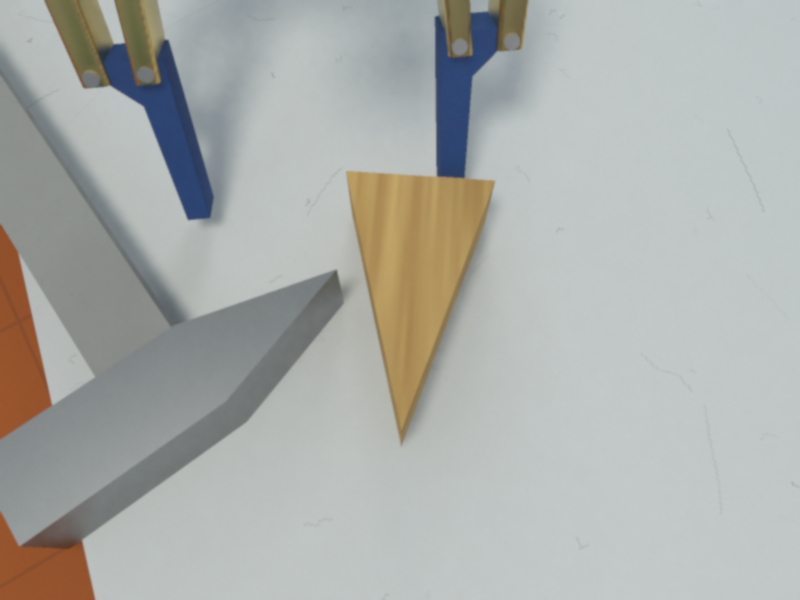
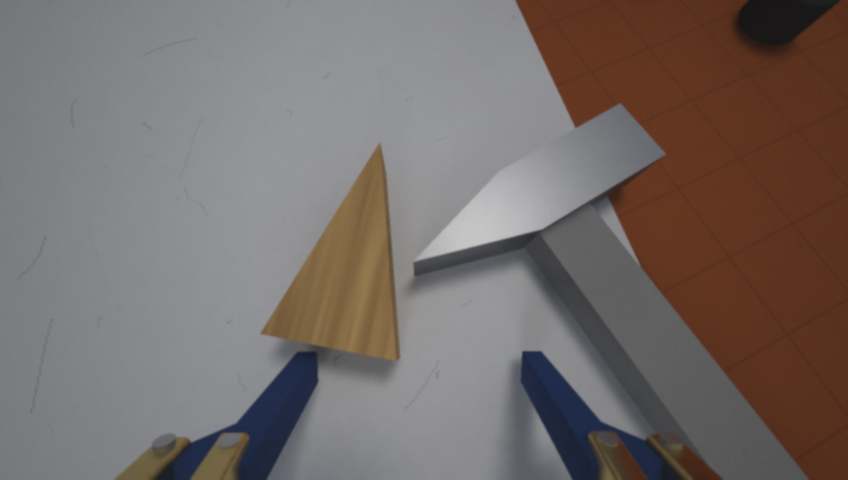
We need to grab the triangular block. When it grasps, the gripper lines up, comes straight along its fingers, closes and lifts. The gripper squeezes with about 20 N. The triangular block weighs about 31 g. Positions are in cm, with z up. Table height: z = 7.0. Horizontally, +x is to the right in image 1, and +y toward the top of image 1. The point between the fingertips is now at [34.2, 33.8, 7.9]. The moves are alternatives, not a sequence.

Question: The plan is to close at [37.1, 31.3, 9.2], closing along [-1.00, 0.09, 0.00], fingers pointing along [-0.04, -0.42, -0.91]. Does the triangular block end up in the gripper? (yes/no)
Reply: yes

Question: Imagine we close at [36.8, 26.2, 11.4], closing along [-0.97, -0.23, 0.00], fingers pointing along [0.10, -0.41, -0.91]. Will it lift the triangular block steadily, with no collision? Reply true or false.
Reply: false

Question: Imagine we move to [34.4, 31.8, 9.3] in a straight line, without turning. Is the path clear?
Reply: No

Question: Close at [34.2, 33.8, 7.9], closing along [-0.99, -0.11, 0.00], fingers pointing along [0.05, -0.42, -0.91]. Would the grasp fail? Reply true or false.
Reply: true

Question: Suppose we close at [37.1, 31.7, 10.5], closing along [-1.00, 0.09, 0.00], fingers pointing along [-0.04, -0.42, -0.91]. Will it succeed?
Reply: No

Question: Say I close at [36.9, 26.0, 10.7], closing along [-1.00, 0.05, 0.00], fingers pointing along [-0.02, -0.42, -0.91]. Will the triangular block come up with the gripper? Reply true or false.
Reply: false

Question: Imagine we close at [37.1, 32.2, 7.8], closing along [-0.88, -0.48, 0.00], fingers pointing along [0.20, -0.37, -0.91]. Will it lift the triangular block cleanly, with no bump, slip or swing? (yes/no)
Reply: no
